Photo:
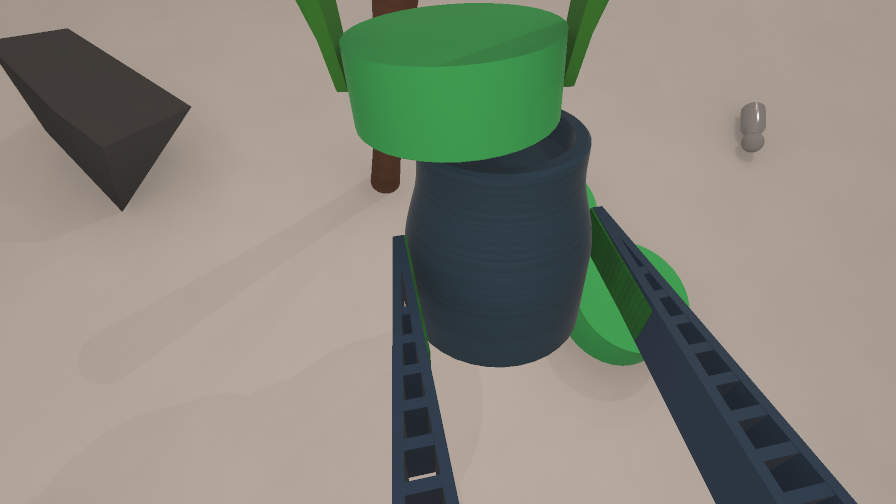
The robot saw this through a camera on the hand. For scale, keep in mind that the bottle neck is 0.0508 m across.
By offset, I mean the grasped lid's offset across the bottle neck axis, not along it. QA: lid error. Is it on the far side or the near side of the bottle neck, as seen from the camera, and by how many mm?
Near side, 6 mm
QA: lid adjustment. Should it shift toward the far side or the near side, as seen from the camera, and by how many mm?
Far side, 6 mm
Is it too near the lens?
Yes
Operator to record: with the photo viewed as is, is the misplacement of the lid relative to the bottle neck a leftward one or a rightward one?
Leftward
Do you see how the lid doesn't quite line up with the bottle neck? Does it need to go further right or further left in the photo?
It needs to go further right.
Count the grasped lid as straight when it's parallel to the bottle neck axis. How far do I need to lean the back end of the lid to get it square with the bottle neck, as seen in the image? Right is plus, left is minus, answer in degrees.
2°
